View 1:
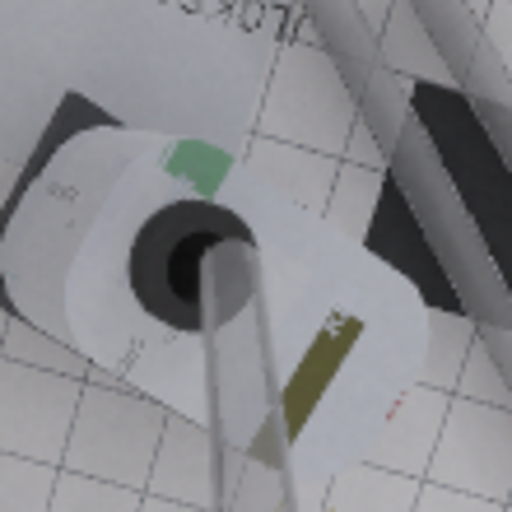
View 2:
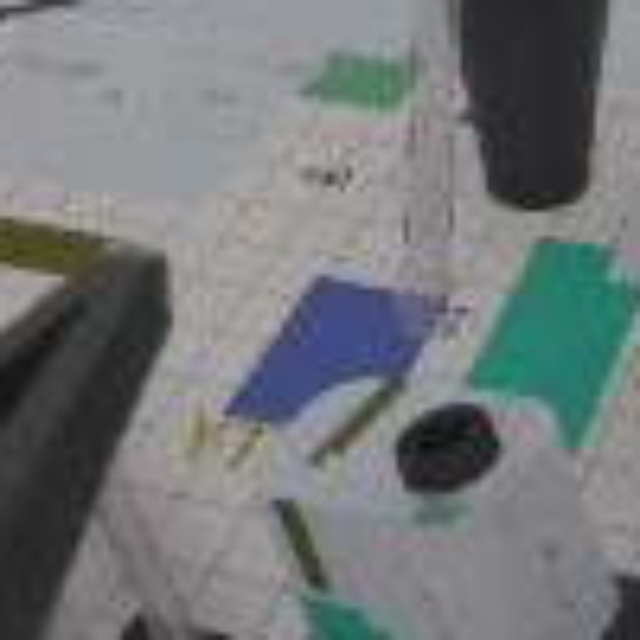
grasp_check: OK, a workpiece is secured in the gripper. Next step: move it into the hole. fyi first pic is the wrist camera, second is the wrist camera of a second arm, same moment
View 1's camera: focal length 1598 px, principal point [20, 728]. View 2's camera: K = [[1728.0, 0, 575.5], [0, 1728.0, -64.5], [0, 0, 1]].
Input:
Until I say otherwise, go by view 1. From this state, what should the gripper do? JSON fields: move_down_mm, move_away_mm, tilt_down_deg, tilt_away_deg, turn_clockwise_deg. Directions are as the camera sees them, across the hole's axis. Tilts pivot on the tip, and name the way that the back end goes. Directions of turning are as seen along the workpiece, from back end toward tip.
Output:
{"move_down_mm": 1.0, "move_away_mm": 4.8, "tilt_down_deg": -17, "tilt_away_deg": 15, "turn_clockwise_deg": 0}
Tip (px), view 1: [230, 270]
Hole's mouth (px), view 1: [200, 268]
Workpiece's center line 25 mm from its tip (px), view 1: [238, 349]
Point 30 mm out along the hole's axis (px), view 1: [295, 302]
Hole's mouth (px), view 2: [442, 435]
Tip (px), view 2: [424, 329]
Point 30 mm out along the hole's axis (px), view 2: [380, 274]
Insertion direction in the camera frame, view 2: [0.29, 0.91, 0.31]
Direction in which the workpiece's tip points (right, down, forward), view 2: [-0.05, 0.99, 0.14]
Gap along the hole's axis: 20 mm
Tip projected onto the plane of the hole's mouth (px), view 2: [465, 439]
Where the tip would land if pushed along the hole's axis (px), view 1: [171, 249]
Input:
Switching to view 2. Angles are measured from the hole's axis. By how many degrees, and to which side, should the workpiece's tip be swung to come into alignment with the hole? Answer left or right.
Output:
22 degrees, right
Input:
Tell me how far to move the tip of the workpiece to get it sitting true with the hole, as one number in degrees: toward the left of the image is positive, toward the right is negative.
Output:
-22°
